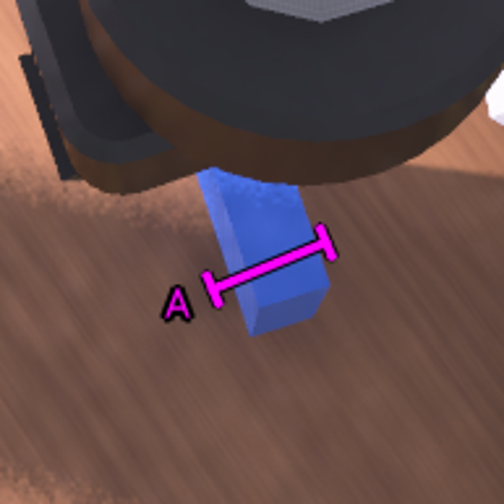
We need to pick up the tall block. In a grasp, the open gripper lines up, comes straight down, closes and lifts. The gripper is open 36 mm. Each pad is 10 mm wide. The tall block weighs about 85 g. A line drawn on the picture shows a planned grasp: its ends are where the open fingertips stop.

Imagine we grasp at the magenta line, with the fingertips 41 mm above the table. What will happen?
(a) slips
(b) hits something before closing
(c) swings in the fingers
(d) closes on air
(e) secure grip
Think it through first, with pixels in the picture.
Open fingertips: (212, 289) and (325, 242)
Way in: clear.
The fingers overlap it by 39 mm from their tips.
Width at the pads: 20 mm
Once gripped, the pads press on it head-on.
Weight: about 85 g
Center of mass: (256, 220), 14 mm horizontally from the middle of where it's gripped
The pads can hold that.
Answer: e
